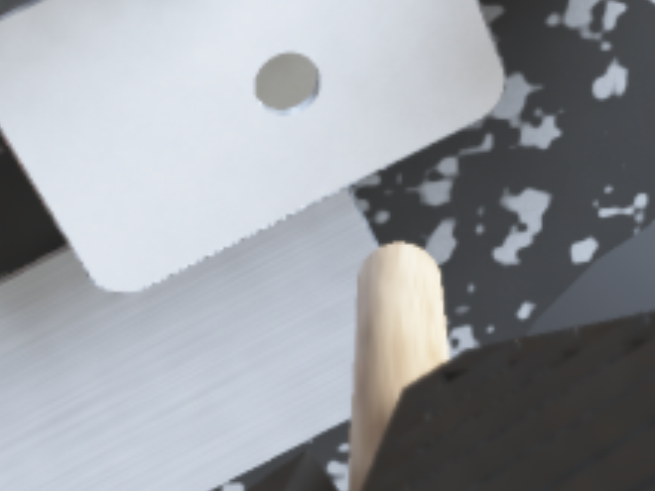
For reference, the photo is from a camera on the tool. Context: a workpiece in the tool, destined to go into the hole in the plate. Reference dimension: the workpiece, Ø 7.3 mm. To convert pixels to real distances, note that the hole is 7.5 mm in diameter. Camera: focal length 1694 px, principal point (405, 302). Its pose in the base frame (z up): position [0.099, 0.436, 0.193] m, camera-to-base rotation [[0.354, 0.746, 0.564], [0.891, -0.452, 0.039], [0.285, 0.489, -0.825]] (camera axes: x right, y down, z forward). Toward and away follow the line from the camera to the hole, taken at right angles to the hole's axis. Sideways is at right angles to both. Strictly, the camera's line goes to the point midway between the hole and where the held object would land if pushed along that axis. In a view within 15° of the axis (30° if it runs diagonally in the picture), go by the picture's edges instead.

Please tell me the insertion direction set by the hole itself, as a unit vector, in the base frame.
[0.00, 0.00, -1.00]

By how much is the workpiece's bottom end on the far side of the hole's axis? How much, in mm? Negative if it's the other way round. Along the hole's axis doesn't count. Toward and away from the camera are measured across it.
-0.7

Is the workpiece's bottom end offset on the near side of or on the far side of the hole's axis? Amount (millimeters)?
0.7 mm to the near side

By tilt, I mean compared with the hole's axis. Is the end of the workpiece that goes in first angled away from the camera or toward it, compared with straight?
away

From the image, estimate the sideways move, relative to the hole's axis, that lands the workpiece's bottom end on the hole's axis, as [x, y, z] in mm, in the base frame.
[0.7, 0.5, 0.0]

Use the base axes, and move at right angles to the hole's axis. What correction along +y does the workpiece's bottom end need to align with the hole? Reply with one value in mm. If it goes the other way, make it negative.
0.5

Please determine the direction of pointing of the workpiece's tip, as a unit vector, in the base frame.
[0.29, 0.17, -0.94]

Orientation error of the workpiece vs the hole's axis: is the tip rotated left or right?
right

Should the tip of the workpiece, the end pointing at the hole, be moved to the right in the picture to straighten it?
No
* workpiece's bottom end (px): (398, 282)
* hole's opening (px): (287, 84)
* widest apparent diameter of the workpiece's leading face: 83 px
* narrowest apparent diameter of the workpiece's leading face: 79 px
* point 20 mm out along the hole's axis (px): (333, 161)
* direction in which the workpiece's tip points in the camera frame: [-0.01, -0.32, 0.95]
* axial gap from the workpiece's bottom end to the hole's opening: 45.9 mm
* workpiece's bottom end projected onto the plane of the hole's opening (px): (280, 81)
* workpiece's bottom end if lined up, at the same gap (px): (407, 285)
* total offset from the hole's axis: 0.9 mm
